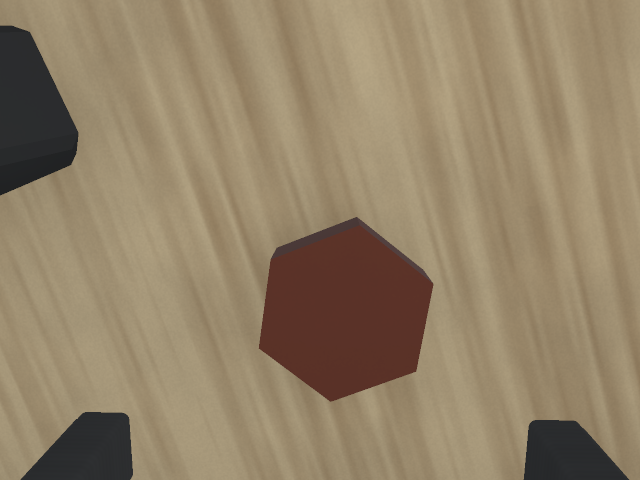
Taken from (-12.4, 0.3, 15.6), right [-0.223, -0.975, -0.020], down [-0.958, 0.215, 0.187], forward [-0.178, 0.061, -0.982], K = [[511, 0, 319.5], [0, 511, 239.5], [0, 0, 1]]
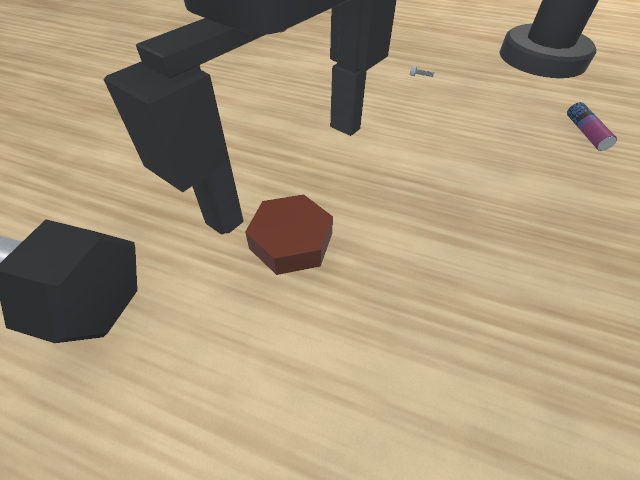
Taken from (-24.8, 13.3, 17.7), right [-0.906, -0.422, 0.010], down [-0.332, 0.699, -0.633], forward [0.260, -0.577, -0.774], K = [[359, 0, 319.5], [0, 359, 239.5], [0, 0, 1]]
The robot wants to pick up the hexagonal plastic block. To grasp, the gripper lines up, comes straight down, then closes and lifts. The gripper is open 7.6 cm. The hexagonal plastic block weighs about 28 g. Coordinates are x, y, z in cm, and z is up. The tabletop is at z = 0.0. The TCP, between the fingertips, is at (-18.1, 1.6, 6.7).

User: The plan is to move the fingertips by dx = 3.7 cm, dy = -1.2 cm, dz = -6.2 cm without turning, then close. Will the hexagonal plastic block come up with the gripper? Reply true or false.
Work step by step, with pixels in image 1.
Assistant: Open fingertips: (213, 208) and (467, 210)
Their height above the table: 0.4 cm
Way in: clear.
The fingers overlap it by 1.2 cm from their tips.
They only catch its edge, so the first finger pushes it aside.
Answer: false

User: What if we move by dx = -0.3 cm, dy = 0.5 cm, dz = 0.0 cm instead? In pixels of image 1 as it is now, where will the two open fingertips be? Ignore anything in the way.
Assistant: (113, 462) and (502, 470)

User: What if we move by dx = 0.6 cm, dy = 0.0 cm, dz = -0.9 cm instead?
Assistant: (140, 393) and (503, 399)

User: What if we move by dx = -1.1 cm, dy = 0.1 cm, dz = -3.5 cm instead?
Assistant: (191, 405) and (478, 410)

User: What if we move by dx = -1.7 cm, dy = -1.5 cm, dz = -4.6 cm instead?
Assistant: (258, 394) and (525, 398)

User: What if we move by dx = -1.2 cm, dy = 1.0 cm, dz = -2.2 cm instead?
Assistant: (141, 443) and (456, 449)

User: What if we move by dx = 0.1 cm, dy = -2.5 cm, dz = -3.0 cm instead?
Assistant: (272, 353) and (580, 358)
